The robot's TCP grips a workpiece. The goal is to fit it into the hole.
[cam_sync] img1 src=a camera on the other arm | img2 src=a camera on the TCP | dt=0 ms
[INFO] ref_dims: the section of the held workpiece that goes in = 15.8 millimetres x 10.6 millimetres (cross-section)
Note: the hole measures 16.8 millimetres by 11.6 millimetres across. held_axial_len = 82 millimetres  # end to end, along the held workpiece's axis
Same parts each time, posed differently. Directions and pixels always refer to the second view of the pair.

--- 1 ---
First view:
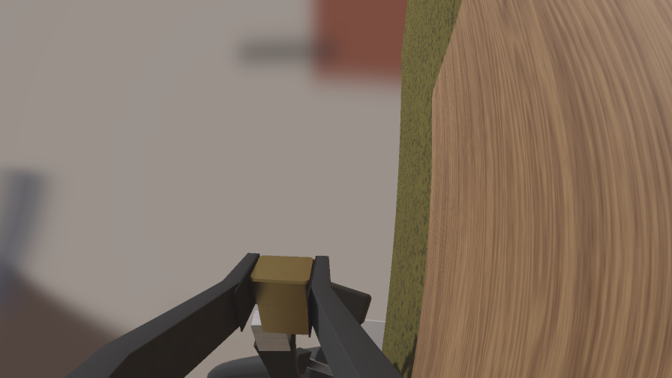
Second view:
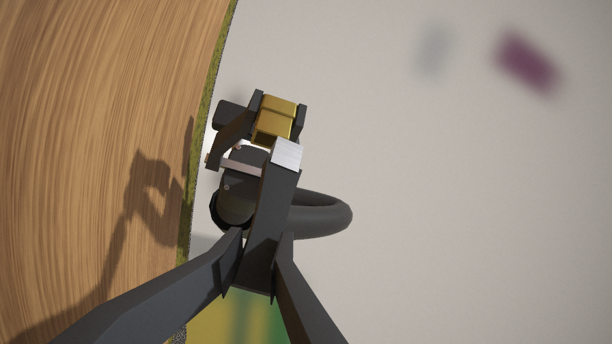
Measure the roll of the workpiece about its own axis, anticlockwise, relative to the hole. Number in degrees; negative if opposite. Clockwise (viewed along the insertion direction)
-3
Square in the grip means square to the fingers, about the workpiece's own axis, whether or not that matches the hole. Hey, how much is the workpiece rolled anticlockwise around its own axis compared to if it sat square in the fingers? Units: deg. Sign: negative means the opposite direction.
-25
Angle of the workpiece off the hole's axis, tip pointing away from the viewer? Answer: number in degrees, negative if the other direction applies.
2
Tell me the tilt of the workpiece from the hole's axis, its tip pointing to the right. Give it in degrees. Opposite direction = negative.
3
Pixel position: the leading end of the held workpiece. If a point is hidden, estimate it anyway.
(287, 146)

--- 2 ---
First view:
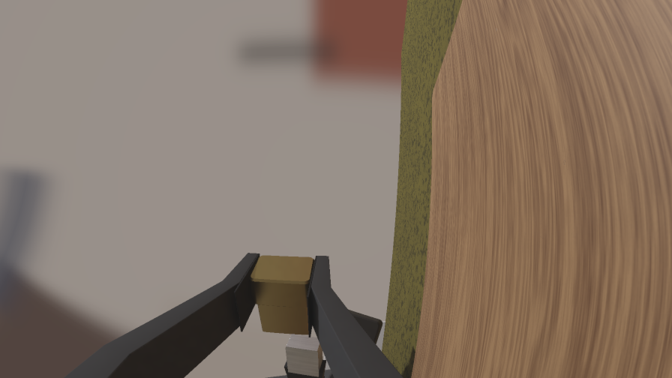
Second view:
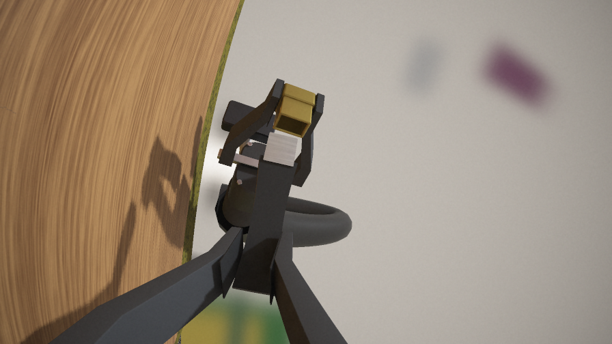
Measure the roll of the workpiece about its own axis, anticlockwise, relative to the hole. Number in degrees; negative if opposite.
7
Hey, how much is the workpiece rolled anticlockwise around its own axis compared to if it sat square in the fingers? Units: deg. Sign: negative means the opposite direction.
-14
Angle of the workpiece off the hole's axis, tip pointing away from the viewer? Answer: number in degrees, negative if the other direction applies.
-6
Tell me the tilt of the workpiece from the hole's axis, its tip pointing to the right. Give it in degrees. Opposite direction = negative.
1
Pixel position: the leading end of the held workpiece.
(282, 140)

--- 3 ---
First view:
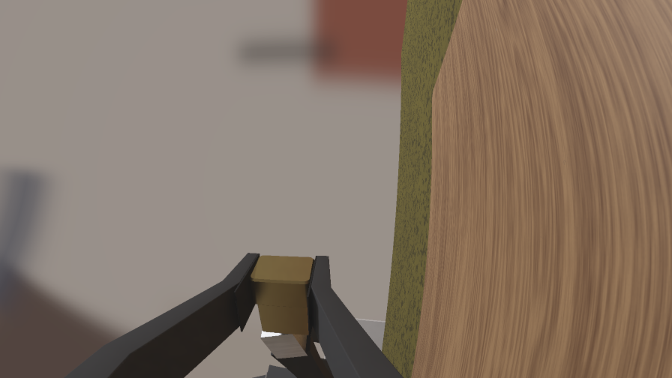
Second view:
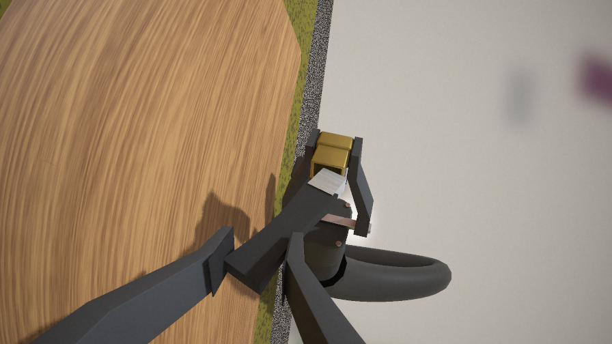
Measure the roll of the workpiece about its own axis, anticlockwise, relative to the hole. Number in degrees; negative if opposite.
0
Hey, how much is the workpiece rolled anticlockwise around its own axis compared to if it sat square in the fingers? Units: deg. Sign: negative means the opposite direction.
-4
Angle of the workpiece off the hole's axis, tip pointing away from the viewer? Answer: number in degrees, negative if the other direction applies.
7
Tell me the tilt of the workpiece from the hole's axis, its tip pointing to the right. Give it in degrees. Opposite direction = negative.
18
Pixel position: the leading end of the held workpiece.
(334, 179)
